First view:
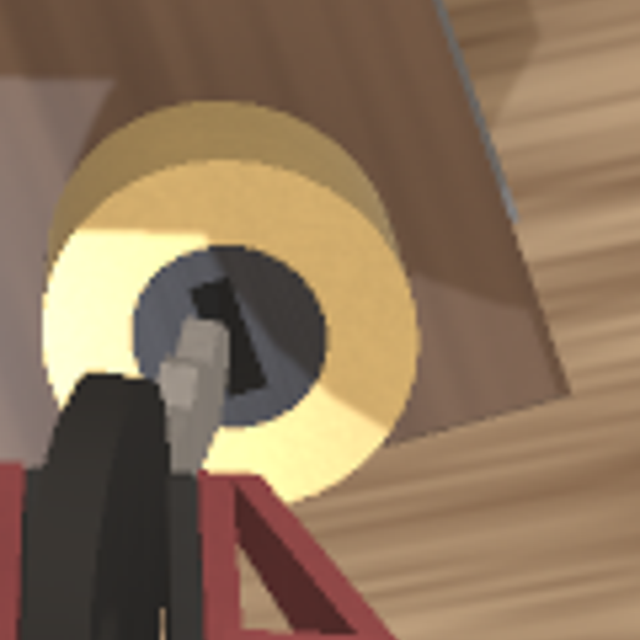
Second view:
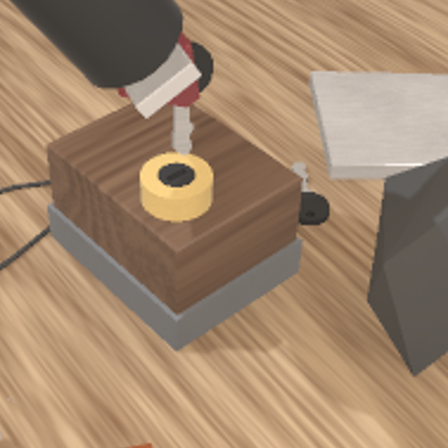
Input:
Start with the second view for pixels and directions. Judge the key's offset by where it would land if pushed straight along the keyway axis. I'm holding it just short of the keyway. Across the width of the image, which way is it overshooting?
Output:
To the right.
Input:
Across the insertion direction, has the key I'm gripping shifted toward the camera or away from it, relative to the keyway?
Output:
It has shifted away from the camera.
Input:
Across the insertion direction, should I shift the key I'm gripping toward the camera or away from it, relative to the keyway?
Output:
I should shift it toward the camera.
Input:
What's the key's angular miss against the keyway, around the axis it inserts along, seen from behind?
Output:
19.4 degrees clockwise
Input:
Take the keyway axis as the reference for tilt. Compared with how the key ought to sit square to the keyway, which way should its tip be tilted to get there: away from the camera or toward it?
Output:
Away from the camera
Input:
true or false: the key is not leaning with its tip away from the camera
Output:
true
